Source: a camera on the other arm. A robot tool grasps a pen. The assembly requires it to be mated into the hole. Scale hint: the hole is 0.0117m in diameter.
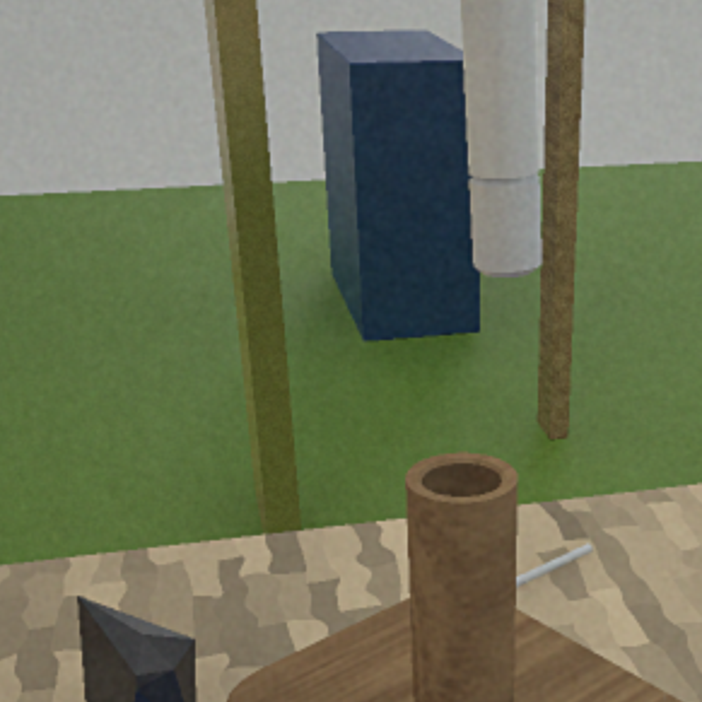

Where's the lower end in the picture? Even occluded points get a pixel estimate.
[507, 270]
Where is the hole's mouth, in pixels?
[461, 476]
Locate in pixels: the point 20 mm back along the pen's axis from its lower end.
[502, 117]
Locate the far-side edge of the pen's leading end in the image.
[507, 263]
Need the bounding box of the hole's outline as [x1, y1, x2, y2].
[422, 459, 501, 494]
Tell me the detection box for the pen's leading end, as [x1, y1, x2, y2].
[481, 262, 534, 277]
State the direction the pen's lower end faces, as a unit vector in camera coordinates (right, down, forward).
[0.04, 0.88, 0.48]
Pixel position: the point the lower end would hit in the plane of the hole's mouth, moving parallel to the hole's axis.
[505, 466]
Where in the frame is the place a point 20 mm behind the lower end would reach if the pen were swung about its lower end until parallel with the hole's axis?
[509, 117]
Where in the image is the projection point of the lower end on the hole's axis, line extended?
[460, 277]
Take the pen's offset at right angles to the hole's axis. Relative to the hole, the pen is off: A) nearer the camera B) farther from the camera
B
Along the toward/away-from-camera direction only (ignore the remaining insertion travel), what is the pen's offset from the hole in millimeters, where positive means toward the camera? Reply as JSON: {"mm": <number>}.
{"mm": -3.4}
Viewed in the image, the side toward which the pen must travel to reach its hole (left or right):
Left
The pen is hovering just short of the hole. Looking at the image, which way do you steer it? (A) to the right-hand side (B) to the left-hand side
B
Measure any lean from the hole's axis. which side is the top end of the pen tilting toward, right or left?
left
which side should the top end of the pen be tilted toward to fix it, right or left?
right
